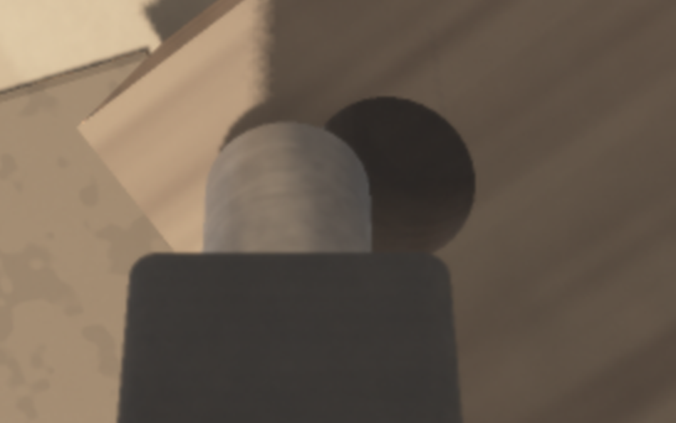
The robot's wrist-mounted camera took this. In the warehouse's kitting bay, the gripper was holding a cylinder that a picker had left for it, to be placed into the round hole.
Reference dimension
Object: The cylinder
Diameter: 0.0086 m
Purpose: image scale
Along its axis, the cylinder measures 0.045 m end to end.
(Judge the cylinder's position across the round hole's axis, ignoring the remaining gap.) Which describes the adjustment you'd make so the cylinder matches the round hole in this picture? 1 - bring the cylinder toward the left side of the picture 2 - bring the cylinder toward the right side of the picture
2

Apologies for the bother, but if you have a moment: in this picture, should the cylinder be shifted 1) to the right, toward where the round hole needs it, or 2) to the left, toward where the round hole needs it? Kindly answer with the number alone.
1

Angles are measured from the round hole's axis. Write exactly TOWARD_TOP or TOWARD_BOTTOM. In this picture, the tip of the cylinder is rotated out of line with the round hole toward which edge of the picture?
TOWARD_TOP

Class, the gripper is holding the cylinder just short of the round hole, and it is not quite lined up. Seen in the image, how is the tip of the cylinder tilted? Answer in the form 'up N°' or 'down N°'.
up 12°

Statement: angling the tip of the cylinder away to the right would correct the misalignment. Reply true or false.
true

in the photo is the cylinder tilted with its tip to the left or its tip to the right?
left

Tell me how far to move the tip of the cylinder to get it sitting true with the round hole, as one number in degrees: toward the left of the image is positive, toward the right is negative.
-13°
